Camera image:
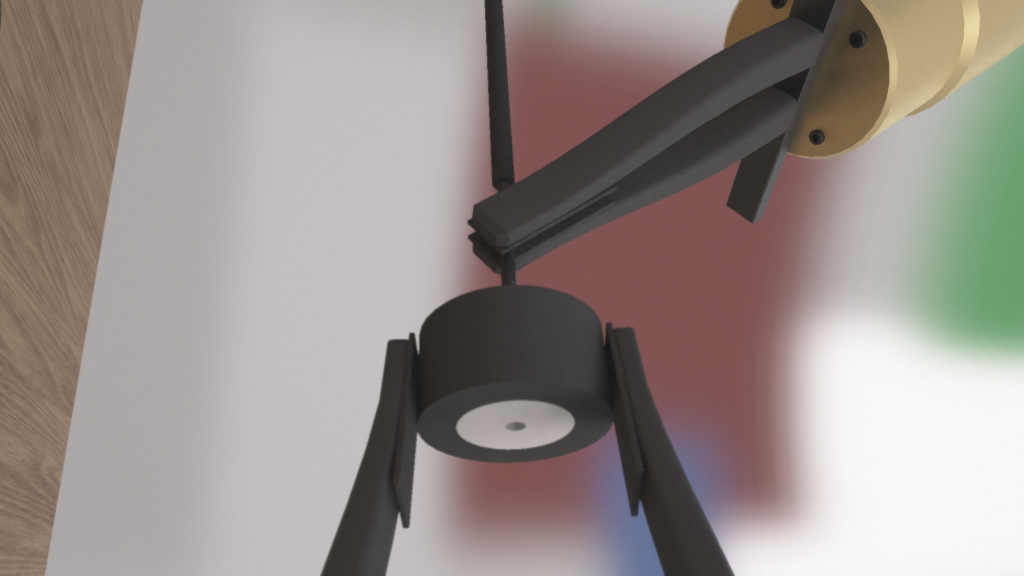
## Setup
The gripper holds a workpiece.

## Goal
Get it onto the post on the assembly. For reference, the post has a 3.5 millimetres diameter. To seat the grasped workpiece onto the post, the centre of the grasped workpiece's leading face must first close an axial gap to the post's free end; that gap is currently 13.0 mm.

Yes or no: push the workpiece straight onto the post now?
No. Swing the workpiece's rear end 4.2° toward the camera, pivoting on its leading end. Then push it straight on.
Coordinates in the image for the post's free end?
(509, 287)
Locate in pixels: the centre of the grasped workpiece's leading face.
(510, 334)
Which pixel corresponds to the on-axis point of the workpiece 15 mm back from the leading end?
(514, 397)
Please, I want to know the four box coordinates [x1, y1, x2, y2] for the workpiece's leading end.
[419, 282, 601, 376]
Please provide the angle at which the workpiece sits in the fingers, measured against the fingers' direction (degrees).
17.5
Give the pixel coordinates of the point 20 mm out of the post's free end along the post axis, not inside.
(513, 361)
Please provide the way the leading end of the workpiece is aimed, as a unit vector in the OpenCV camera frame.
[-0.04, -0.83, 0.56]
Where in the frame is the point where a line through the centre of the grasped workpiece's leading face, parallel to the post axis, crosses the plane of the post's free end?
(508, 287)
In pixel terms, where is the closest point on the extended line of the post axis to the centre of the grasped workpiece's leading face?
(511, 334)
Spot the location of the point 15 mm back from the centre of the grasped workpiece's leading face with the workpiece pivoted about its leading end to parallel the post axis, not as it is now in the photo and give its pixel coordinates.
(514, 394)
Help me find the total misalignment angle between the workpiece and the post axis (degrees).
4.2
